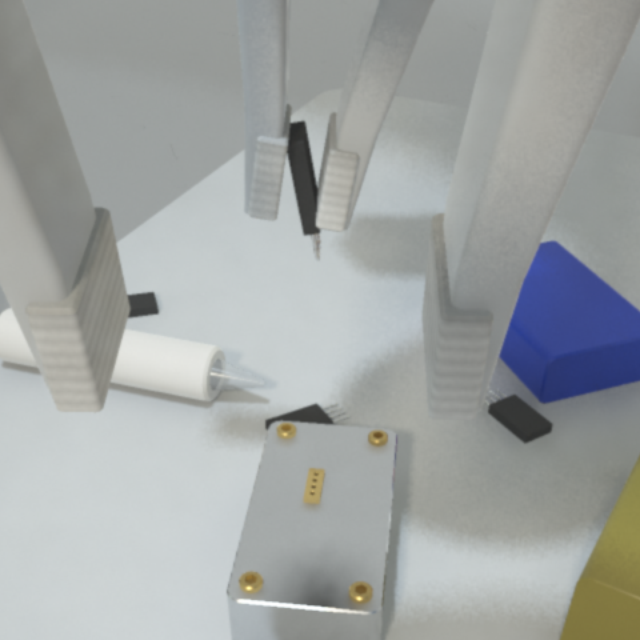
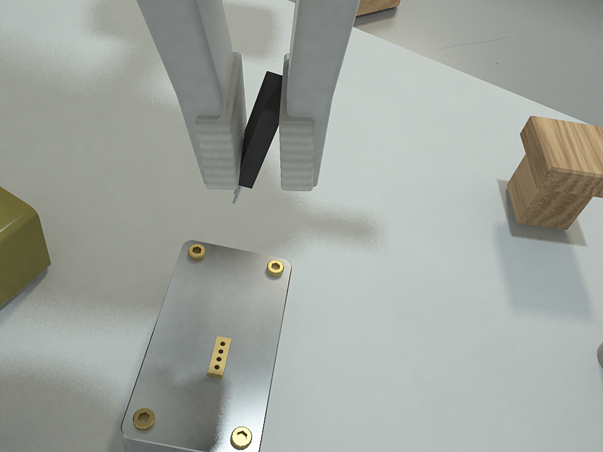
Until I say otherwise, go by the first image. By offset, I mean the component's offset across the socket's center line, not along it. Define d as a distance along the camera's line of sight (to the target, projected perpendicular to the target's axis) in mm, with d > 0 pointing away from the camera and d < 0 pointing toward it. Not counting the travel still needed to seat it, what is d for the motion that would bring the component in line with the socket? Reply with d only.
1

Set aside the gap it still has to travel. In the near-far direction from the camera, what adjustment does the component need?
Move it farther from the camera.

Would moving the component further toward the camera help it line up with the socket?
No

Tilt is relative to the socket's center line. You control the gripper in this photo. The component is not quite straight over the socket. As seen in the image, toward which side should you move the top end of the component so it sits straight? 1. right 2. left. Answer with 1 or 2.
1

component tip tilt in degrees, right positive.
10

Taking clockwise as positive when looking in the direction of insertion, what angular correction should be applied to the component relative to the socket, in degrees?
6°

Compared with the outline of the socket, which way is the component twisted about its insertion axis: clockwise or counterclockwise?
It's twisted counterclockwise.

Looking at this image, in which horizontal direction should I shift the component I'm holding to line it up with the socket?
To the left.

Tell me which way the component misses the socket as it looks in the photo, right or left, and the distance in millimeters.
Right, 1 millimeter
